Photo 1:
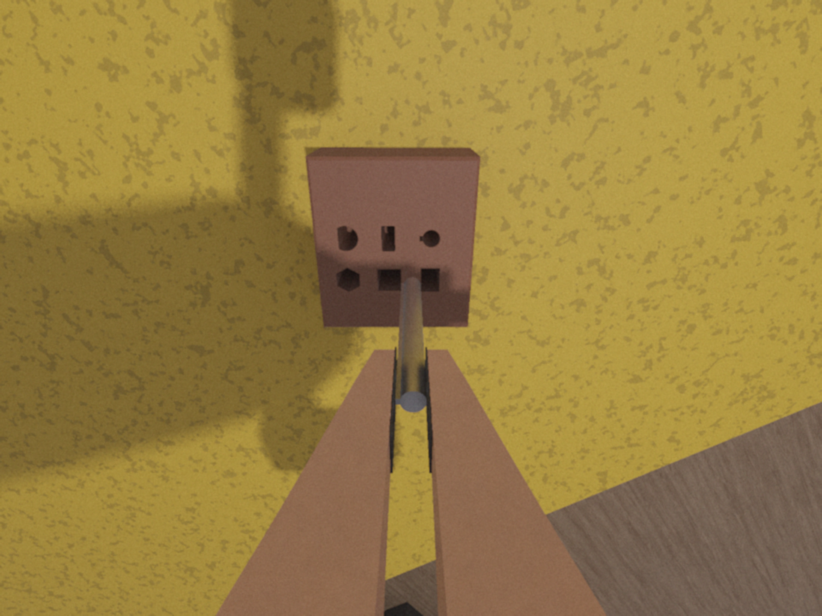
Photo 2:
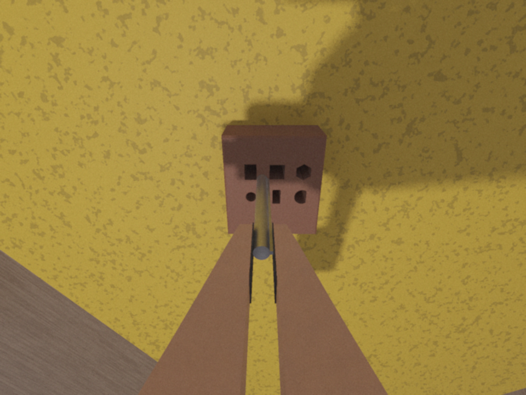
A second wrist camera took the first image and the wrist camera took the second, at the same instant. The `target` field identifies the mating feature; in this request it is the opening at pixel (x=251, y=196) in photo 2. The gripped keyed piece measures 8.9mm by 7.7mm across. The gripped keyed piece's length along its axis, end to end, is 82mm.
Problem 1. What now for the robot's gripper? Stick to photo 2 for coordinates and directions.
Move the gripped keyed piece 7.5 mm to the left and 19.4 mm away from the viewer. Then guide it straight in.
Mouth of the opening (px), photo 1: (431,238)
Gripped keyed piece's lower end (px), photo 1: (412,285)
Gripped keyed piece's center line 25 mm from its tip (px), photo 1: (412,310)
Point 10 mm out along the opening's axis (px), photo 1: (432,245)
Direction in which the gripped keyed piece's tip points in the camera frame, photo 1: [0.00, -0.46, 0.89]
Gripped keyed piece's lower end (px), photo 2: (262,179)
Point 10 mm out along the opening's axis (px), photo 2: (250,203)
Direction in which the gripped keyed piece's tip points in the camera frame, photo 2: [0.00, -0.46, 0.89]
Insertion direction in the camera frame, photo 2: [0.00, -0.46, 0.89]
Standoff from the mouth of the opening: 9.6 mm
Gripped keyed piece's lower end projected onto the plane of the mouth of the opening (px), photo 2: (262,174)
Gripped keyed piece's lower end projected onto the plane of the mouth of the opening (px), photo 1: (412,276)
